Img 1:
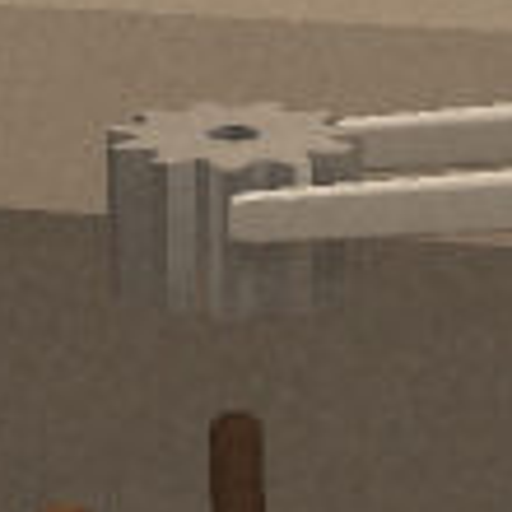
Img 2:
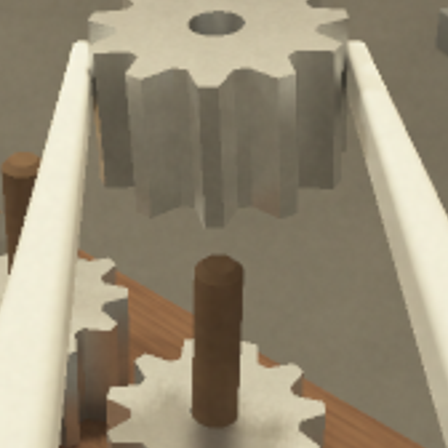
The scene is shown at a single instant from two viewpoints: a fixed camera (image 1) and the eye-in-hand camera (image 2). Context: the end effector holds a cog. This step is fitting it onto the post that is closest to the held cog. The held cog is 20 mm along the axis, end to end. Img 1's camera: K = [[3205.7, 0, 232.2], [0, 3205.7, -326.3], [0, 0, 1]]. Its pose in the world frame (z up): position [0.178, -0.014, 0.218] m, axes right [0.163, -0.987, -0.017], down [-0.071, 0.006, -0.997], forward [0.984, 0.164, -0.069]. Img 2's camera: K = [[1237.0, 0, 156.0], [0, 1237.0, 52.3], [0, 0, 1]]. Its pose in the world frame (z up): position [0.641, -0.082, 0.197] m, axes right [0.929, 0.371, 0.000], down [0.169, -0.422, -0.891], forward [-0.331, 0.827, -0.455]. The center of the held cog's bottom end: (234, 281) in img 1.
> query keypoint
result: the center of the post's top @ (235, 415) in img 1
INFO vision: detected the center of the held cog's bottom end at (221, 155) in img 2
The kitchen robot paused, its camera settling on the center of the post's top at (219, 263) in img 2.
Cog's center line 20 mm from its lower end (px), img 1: (233, 135)
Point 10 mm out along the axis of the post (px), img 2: (220, 206)
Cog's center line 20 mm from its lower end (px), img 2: (216, 25)
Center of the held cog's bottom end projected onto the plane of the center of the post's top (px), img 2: (218, 264)
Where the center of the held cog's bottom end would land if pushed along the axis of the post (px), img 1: (236, 416)

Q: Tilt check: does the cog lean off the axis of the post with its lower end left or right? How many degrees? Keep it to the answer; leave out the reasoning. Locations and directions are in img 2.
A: Right, 3°

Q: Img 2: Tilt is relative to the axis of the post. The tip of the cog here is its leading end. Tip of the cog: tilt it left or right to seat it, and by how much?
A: Left by 3°

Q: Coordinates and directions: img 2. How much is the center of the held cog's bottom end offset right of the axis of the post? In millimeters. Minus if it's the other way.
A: -0.1

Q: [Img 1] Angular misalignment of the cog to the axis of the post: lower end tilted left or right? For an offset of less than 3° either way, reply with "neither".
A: neither

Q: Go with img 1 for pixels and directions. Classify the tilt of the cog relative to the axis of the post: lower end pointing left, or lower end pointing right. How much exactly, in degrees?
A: Left, 1°
